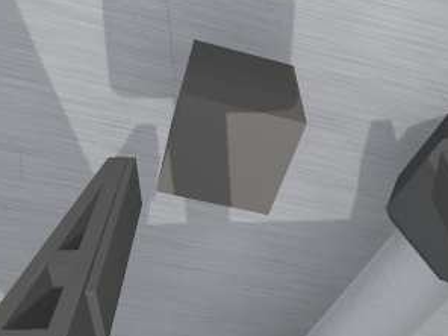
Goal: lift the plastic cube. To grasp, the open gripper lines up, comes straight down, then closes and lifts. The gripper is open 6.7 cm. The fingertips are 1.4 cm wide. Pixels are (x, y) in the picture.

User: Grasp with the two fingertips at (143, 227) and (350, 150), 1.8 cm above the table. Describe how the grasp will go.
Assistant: It slips out as the fingers close.
